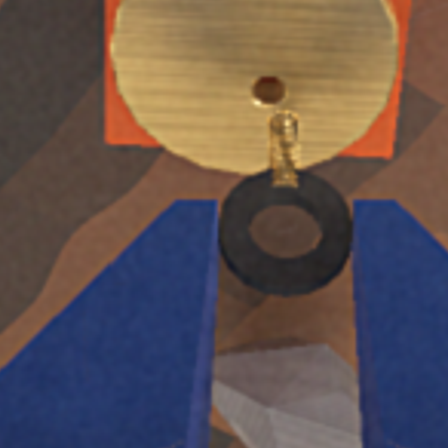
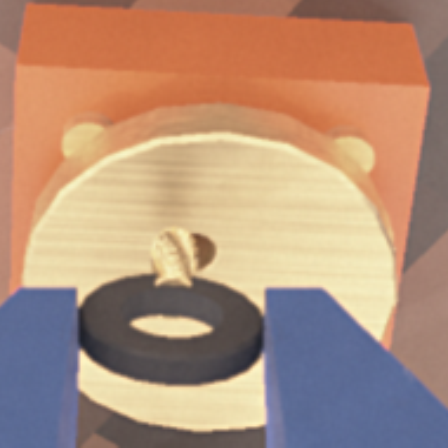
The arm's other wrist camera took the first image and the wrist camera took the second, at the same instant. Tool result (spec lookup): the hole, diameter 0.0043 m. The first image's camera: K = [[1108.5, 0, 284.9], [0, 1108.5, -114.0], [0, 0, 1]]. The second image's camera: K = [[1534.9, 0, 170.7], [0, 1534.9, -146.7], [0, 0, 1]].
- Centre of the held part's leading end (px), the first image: (283, 120)
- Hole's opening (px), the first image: (268, 91)
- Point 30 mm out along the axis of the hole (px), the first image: (264, 269)
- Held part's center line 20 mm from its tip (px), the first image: (286, 268)
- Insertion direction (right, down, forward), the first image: [0.00, -0.41, 0.91]
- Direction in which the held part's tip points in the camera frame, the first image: [-0.02, -0.64, 0.77]
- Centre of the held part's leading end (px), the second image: (174, 247)
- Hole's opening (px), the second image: (193, 253)
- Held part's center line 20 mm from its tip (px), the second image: (170, 353)
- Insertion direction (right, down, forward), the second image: [0.00, -0.41, 0.91]
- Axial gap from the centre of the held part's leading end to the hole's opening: 0.0023 m
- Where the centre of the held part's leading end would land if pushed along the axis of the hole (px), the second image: (174, 231)
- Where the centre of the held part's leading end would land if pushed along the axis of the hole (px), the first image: (283, 108)

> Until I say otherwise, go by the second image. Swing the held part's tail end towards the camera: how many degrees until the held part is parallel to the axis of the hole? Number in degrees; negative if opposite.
-15

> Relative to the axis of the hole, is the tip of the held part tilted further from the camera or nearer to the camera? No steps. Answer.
Further

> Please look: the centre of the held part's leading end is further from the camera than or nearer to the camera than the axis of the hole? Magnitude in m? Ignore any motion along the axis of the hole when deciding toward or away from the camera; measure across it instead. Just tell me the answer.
Nearer, 0.0025 m

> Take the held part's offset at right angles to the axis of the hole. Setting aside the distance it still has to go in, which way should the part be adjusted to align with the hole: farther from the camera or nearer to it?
Farther
